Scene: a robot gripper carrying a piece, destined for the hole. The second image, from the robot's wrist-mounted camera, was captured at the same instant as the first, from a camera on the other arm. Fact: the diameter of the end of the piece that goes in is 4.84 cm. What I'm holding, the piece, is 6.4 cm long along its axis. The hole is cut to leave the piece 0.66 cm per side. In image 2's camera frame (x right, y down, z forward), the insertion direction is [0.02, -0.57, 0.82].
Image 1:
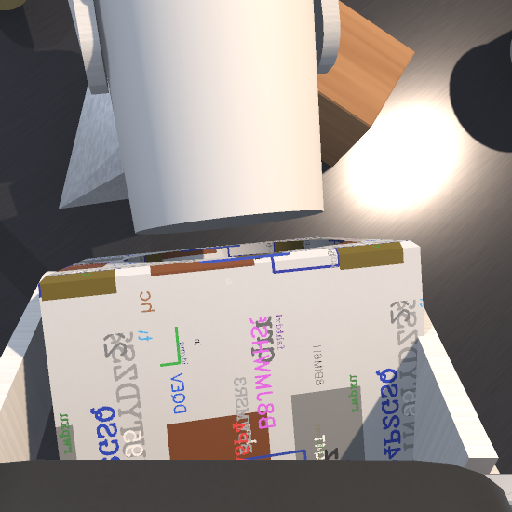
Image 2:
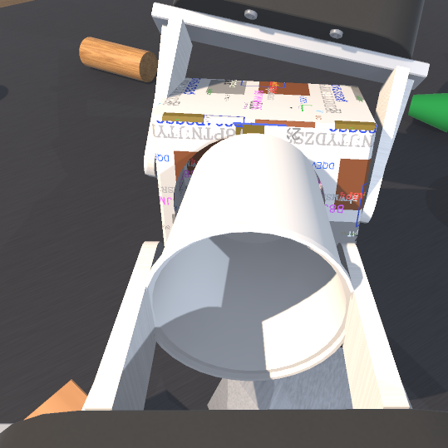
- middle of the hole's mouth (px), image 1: (233, 249)
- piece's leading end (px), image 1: (229, 223)
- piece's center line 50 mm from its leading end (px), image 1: (207, 26)
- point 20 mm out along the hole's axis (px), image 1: (227, 177)
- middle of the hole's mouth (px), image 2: (249, 208)
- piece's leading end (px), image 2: (254, 193)
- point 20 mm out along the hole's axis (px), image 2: (246, 234)
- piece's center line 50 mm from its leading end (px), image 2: (250, 280)
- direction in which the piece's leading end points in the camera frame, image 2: [0.00, -0.61, 0.79]
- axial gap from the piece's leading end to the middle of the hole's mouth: 7.5 mm
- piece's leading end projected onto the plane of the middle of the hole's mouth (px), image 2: (255, 184)
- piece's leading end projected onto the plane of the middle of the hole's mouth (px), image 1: (232, 252)

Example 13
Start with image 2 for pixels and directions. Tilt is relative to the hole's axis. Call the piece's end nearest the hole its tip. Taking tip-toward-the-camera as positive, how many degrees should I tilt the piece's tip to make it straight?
-3 degrees

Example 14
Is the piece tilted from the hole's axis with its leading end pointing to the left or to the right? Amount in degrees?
left, 1°

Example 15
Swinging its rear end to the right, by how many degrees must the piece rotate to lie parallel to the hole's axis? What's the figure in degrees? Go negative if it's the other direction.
-1

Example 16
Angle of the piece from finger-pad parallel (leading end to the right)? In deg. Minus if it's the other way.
1

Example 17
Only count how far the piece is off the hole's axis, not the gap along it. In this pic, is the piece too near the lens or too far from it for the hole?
Too near

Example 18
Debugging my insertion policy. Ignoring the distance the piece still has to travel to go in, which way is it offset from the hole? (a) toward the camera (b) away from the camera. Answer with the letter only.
a

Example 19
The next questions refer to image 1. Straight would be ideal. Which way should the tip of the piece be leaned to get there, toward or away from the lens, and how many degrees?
Away from the lens, 3°

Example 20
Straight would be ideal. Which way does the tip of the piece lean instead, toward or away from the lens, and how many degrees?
Toward the lens, 3°
